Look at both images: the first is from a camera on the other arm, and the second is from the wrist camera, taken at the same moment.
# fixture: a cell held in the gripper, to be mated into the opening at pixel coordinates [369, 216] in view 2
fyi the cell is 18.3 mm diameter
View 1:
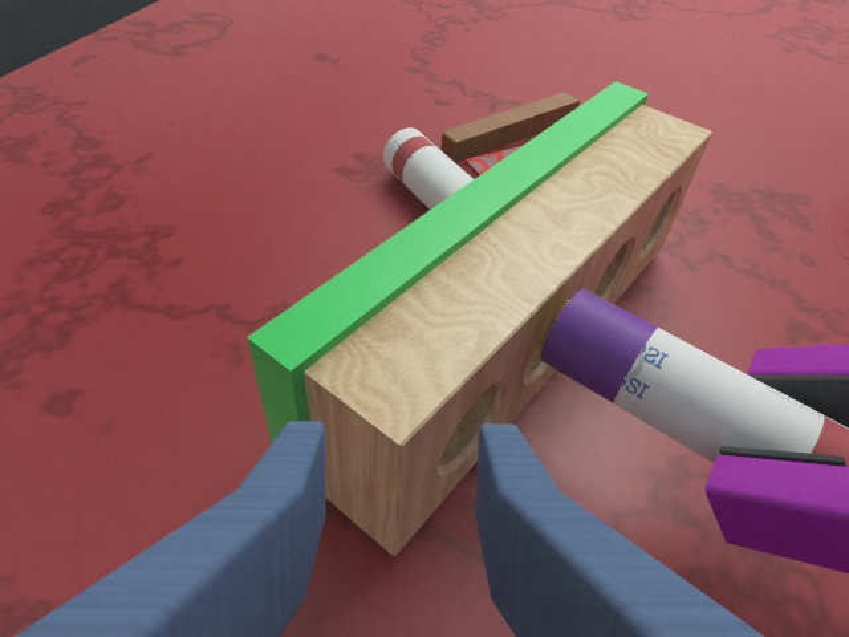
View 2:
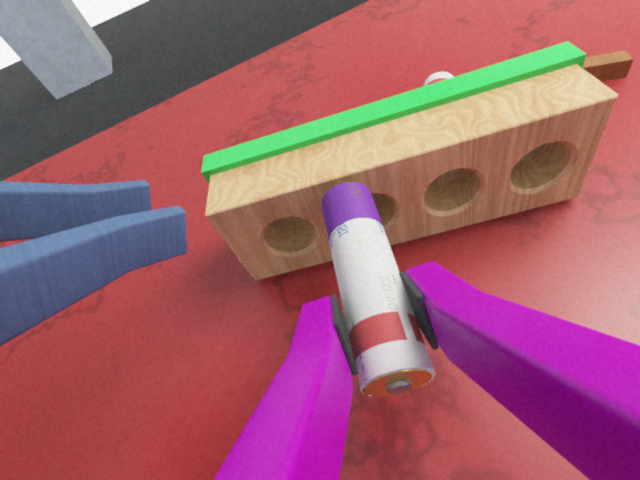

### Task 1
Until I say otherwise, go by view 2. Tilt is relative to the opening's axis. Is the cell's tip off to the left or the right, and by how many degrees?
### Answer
The left, 2°
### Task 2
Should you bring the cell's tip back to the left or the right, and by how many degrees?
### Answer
The right, 2°
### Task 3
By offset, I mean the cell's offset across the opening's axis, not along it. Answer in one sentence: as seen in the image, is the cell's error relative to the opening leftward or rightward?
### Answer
Its error is leftward.
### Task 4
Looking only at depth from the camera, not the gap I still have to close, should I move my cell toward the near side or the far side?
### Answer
Toward the far side.
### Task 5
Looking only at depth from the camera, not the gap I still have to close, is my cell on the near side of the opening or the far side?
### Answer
It's on the near side.
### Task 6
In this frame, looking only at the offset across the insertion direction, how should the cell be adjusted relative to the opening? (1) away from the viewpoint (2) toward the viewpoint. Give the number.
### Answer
1
